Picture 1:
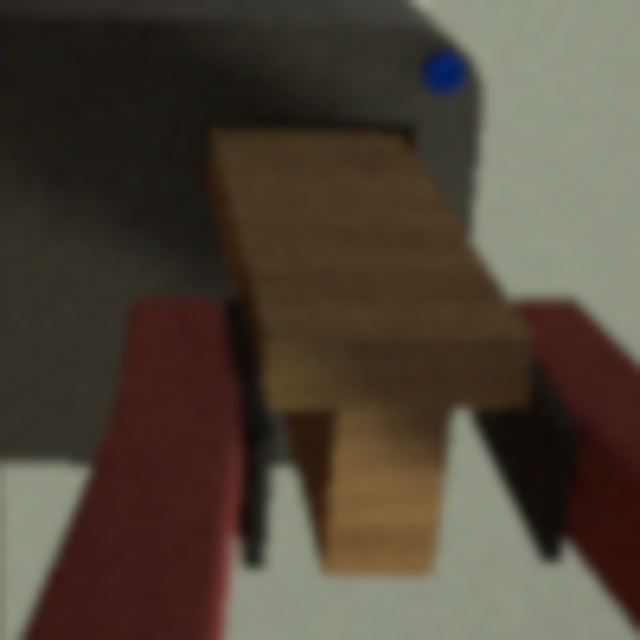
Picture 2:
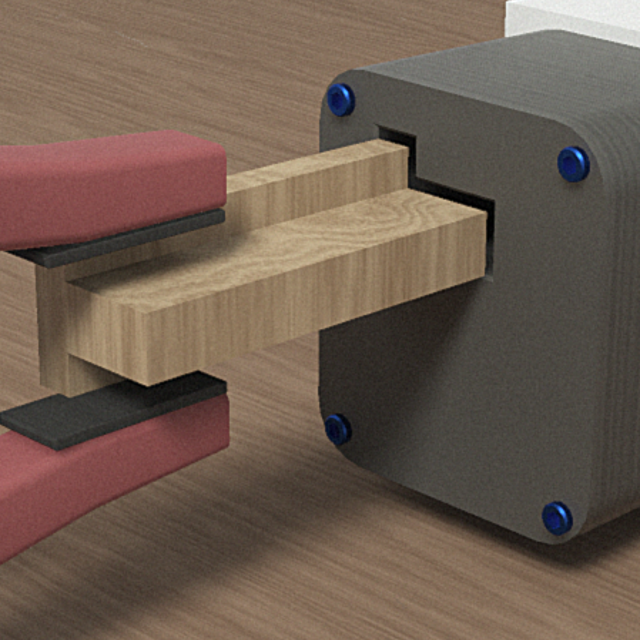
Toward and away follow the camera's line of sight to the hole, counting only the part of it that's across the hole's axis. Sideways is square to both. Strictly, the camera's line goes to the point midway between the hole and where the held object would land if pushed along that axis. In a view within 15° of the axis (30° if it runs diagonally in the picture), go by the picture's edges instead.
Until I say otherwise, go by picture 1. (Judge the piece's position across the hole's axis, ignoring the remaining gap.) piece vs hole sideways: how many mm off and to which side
0.6 mm, left
